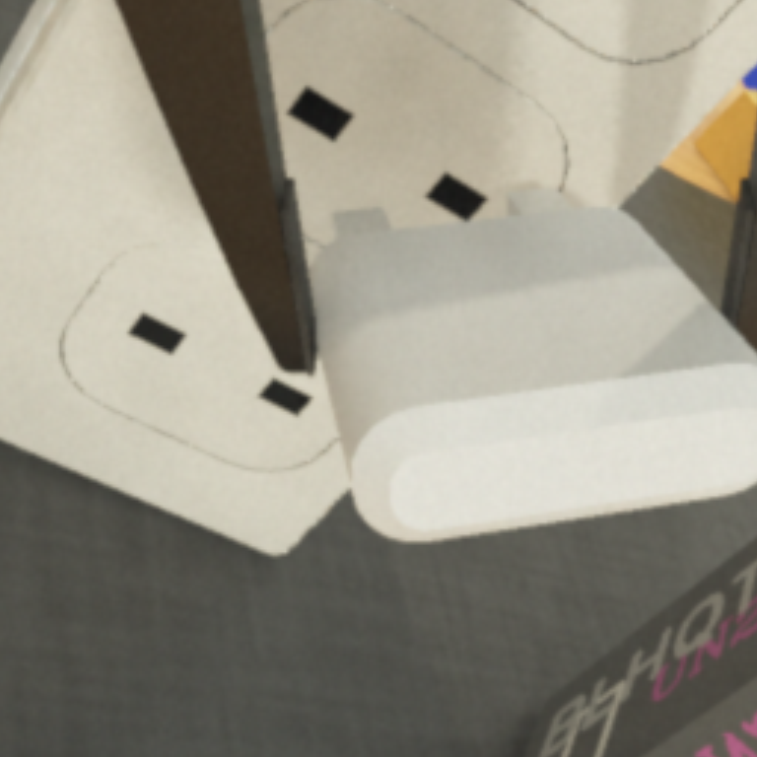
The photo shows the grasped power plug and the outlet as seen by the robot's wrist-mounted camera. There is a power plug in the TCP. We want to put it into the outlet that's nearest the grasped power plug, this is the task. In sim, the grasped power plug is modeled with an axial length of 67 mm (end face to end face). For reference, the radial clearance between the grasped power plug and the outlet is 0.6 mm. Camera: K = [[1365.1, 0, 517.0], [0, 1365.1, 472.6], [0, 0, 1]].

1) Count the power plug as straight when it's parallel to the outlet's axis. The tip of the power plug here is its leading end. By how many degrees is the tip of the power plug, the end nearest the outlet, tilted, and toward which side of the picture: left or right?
9° to the left
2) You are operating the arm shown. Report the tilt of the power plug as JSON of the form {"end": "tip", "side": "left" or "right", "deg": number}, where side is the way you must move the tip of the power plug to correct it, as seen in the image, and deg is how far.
{"end": "tip", "side": "right", "deg": 9}
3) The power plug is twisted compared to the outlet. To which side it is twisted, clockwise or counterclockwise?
Counterclockwise
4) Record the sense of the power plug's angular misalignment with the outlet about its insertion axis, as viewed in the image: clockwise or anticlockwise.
anticlockwise
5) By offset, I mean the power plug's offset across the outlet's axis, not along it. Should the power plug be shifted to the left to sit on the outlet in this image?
Yes
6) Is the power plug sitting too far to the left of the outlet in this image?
No
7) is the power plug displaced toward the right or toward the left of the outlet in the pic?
toward the right
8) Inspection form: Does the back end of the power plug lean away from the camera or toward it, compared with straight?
The back end leans 16° toward the camera.
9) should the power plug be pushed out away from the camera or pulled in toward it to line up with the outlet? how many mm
pushed out away from the camera, 2.5 mm
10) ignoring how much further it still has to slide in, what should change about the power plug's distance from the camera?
make it farther
